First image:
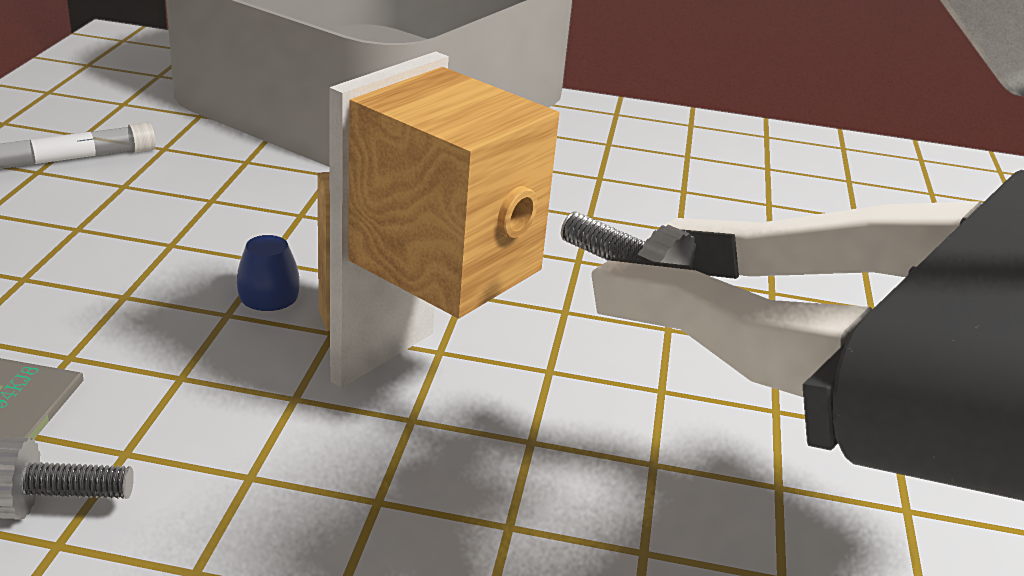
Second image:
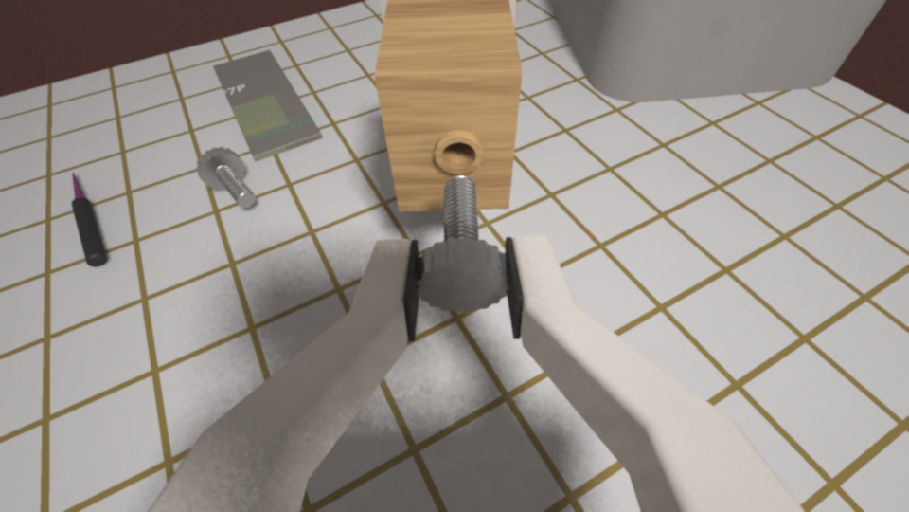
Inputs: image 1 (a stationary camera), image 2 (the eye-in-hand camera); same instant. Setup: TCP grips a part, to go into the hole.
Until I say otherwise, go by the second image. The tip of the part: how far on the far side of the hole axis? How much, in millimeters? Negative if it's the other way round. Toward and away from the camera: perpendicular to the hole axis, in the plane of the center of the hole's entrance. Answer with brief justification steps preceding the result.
The second image: tip at (459, 186), hole at (458, 156)
The first image: tip at (569, 225), hole at (521, 214)
Let g be the gap along the axis, d the offset away from the second image's camera, and s the offset to the right in the second image
s ≈ 0.1 mm
In the second image it looks 9.1 mm out along the axis: 0.65 g + 0.76 d = 9.1
In the first image it looks -2.8 mm across the axis (down is positive): 0.84 d - 0.55 s = -2.8
Solving: g = 17.8 mm, d = -3.3 mm
Final answer: -3.3
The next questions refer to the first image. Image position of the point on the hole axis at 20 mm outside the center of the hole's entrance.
(573, 237)
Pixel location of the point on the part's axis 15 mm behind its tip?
(610, 244)
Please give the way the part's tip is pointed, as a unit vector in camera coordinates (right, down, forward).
[-0.78, -0.39, 0.49]
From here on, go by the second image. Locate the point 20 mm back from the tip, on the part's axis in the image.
(461, 237)
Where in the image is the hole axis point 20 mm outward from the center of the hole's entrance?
(459, 199)
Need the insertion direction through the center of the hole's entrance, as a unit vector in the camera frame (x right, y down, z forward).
[-0.01, -0.80, 0.61]
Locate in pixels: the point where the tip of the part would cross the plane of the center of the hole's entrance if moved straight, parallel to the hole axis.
(458, 148)
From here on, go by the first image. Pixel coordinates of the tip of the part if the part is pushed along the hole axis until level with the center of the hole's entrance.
(522, 204)
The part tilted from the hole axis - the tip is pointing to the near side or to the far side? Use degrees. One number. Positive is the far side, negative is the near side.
0
